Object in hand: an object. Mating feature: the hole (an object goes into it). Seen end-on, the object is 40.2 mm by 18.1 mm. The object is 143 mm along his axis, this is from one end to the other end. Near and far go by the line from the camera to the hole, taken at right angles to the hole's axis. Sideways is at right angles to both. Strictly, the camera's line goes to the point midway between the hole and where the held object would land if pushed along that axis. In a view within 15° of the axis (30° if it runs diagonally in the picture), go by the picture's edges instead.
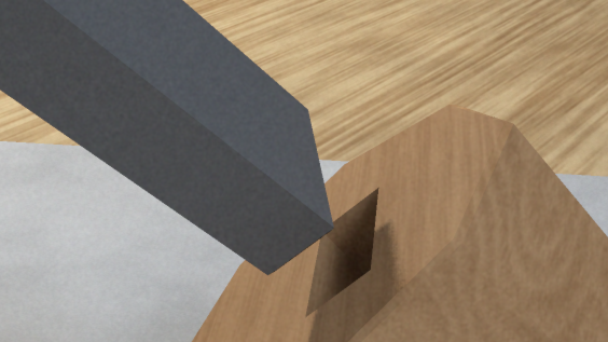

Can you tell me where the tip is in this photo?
[292, 191]
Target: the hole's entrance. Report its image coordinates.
[344, 248]
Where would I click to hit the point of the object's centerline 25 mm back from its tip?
[209, 126]
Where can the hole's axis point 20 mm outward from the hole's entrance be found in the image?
[282, 186]
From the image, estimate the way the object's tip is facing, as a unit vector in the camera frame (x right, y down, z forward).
[0.55, 0.47, 0.69]
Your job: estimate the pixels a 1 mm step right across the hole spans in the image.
4.4
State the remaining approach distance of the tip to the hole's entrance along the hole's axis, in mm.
18.0 mm
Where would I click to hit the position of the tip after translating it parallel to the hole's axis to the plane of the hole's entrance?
[347, 248]
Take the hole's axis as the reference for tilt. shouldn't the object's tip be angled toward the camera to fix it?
yes
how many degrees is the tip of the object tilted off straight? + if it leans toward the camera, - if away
-19°
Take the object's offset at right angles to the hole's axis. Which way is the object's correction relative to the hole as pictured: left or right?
Left
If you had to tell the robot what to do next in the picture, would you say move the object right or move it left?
I'd say move it left.
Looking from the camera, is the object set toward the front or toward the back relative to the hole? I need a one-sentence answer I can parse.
It is set toward the front.
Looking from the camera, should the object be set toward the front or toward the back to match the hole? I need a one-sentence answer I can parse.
It should be set toward the back.
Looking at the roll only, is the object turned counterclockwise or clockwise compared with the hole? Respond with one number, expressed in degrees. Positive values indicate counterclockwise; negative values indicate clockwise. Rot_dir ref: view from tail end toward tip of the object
0
